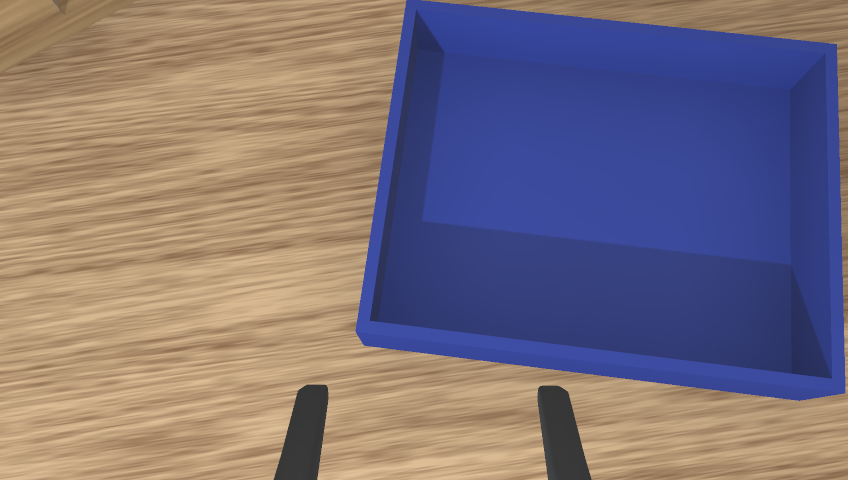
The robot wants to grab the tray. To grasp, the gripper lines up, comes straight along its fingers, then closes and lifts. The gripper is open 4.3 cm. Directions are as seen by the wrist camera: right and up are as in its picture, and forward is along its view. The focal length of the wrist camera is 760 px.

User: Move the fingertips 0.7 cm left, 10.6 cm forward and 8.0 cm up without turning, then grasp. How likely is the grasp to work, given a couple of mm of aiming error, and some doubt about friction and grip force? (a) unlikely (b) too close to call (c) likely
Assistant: b

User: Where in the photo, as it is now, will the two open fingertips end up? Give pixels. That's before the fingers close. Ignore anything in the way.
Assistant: (345, 99) and (470, 99)
